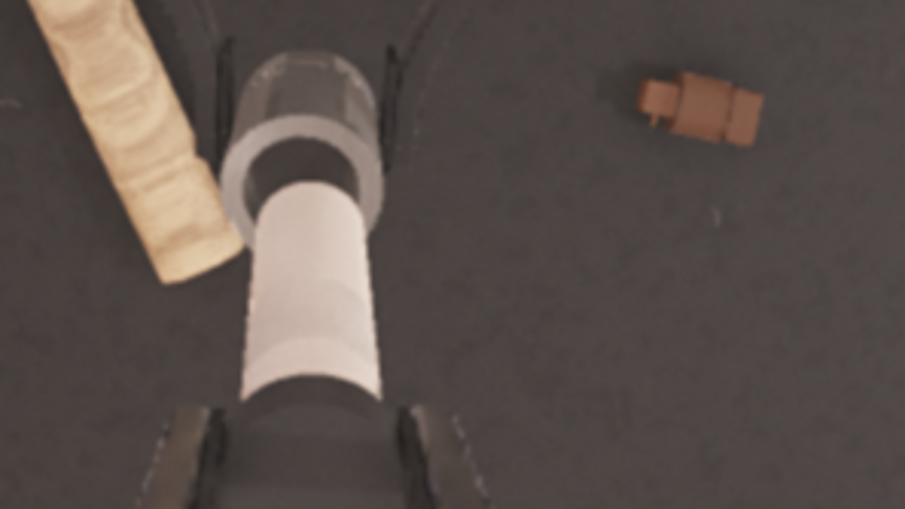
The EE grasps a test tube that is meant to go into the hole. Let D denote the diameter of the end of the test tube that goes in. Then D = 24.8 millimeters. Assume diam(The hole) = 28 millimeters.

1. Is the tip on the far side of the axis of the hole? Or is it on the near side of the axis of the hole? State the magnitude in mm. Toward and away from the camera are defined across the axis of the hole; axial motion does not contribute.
7.1 mm to the far side
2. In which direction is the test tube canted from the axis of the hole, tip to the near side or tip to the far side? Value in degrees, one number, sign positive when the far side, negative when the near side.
-1
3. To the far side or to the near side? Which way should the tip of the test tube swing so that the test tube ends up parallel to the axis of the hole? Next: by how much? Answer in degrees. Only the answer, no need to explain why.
1 deg to the far side
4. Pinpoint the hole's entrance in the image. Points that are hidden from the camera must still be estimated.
[301, 192]
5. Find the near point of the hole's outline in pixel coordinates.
[304, 136]
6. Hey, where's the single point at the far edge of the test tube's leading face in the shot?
[307, 271]
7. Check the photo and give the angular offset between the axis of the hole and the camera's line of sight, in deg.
23
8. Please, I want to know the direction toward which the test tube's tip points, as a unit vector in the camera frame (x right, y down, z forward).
[-0.08, -0.46, 0.88]
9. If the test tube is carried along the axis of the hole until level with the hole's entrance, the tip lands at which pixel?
[310, 220]
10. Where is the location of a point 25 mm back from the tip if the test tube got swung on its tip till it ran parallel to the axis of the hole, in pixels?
[307, 278]
